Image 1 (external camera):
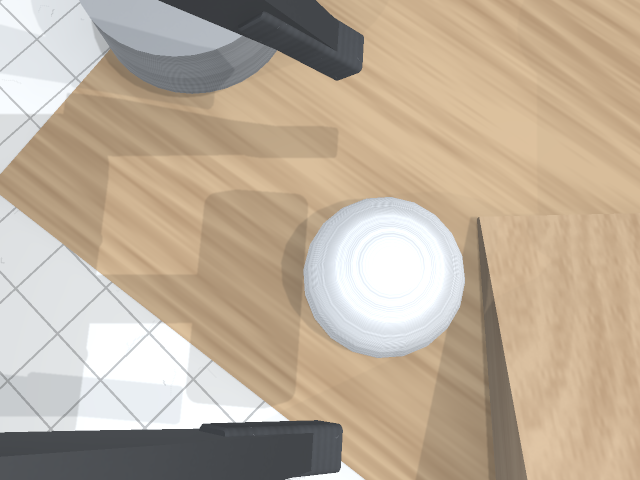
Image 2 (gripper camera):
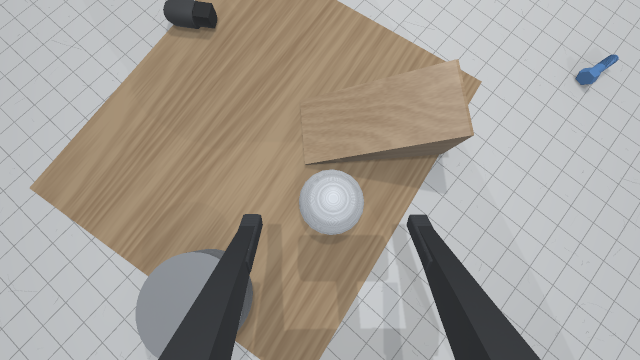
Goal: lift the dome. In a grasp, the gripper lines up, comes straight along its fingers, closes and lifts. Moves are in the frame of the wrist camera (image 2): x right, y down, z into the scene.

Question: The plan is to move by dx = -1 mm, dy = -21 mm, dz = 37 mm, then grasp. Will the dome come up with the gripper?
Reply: No.
